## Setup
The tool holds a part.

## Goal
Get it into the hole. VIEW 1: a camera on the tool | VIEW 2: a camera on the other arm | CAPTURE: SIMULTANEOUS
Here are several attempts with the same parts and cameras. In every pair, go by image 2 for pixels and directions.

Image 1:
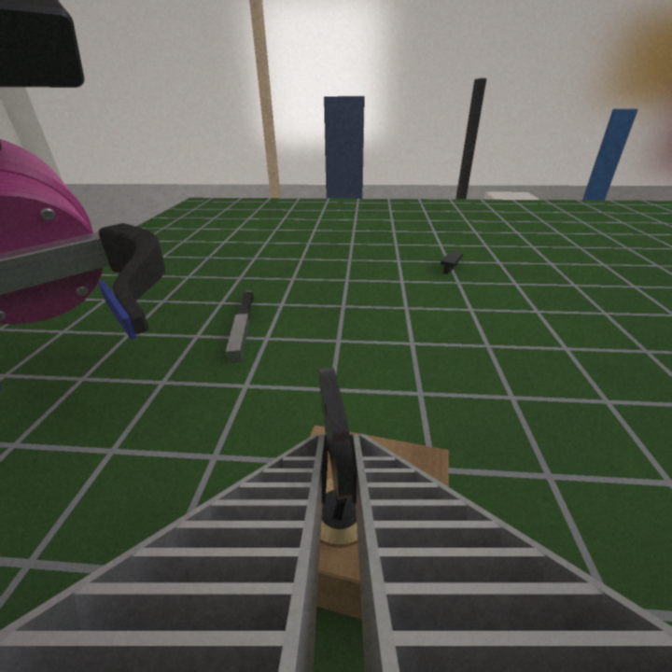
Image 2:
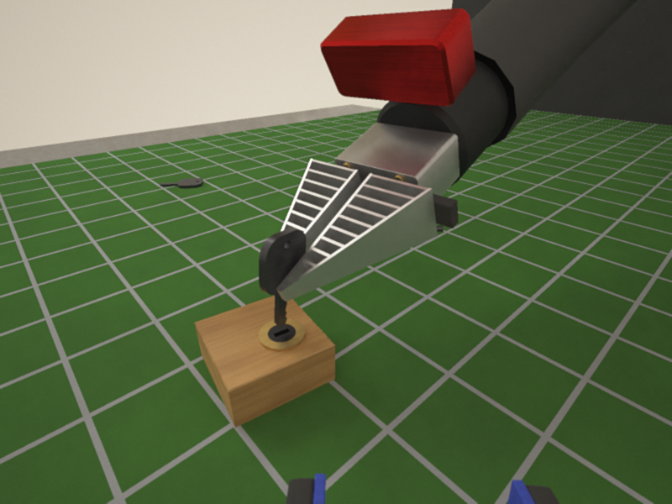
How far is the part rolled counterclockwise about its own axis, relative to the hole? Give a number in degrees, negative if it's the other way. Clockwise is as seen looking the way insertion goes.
24
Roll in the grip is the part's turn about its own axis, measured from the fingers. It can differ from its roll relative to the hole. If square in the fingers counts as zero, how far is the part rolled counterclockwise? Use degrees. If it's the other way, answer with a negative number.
10
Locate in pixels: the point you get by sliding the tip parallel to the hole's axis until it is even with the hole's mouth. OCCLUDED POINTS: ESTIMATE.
(281, 332)

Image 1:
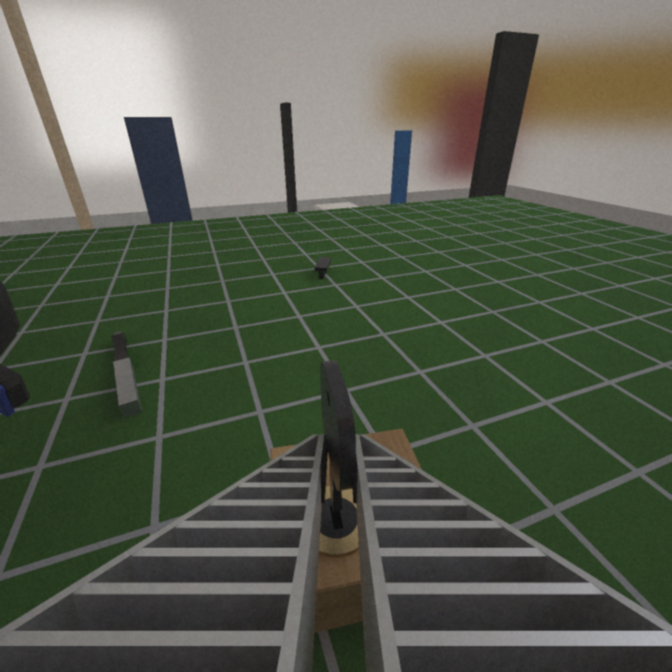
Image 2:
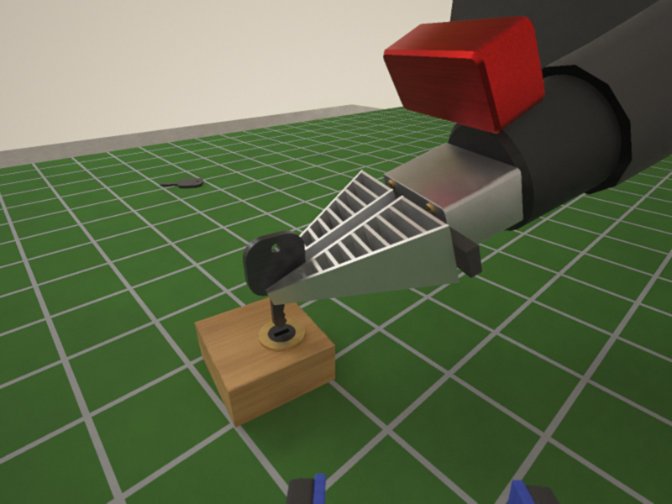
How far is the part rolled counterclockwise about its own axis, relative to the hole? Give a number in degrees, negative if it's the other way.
0
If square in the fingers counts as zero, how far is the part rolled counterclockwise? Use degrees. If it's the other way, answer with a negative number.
11
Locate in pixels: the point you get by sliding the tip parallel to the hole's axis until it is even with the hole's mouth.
(281, 332)

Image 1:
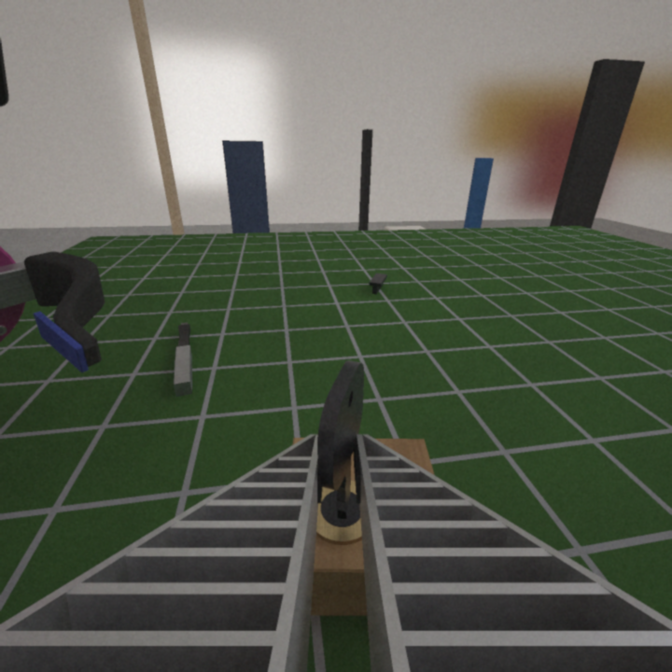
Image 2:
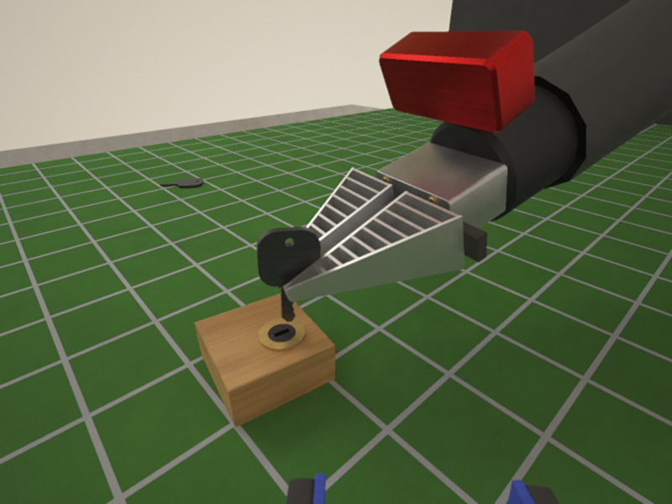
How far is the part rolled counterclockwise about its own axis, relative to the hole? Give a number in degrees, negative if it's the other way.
-17
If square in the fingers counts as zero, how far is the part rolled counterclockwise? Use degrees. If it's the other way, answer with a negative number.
-17
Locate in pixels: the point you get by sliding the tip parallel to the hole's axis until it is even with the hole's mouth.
(290, 329)

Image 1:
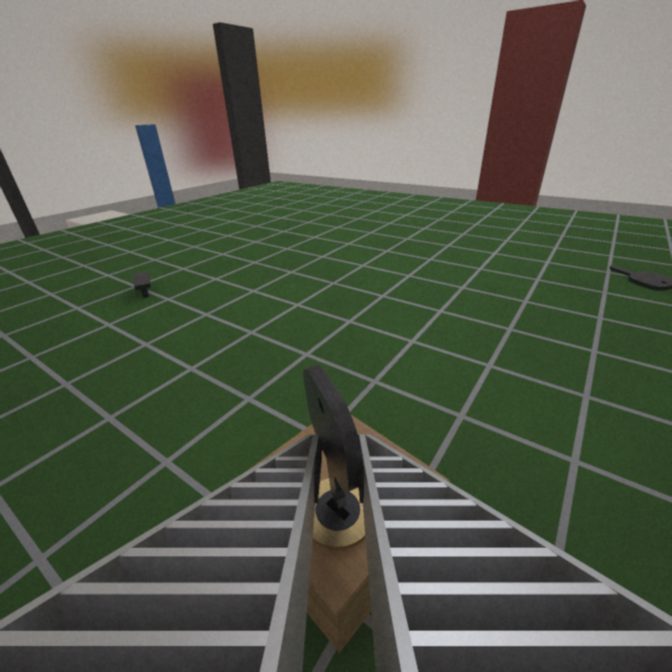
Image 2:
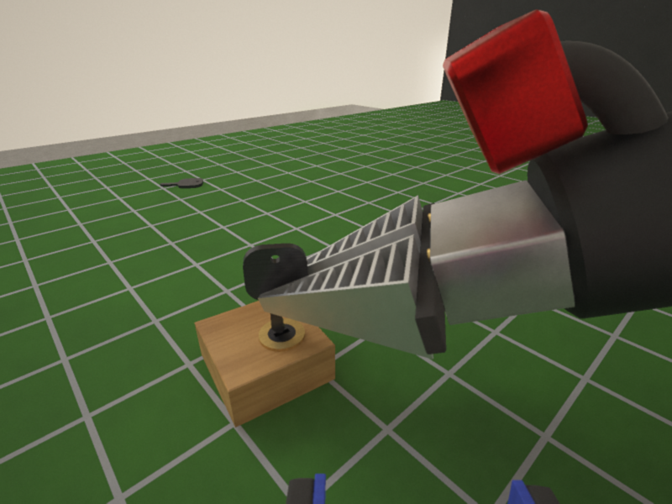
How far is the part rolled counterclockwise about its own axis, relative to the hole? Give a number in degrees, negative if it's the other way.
-22
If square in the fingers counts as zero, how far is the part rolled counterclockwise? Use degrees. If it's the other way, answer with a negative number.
24
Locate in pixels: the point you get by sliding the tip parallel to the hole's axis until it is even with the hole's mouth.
(279, 331)

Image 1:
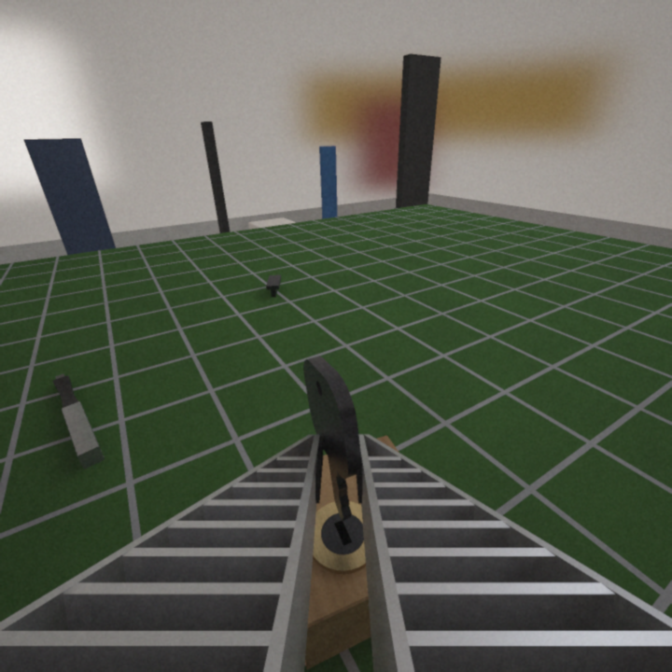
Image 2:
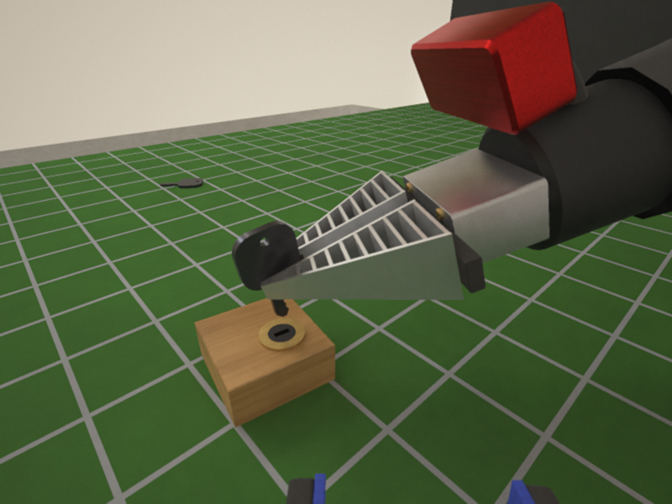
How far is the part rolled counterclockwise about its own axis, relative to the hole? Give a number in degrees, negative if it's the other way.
2
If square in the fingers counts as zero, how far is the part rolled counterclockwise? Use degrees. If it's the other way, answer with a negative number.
23
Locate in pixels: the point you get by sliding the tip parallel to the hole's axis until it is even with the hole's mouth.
(285, 331)

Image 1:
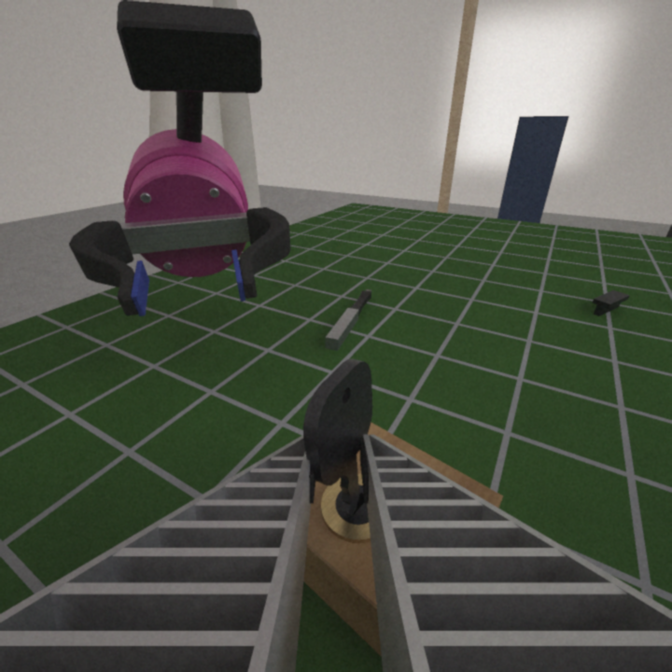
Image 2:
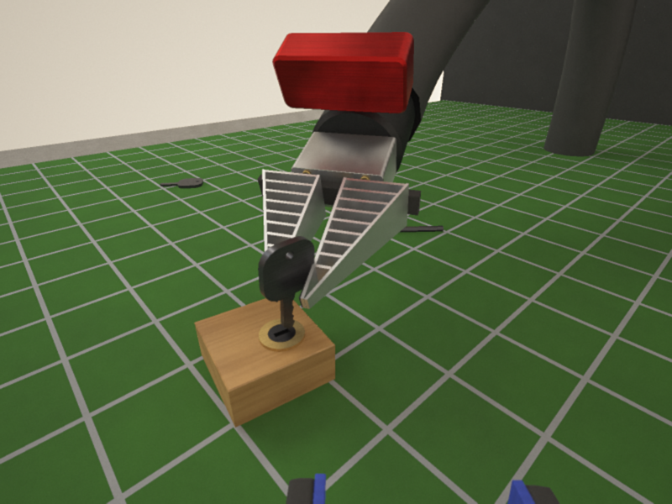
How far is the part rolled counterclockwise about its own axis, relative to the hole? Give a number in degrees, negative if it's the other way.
10
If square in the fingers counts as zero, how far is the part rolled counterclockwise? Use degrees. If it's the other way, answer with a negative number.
-30
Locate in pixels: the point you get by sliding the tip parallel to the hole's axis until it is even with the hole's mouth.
(289, 329)
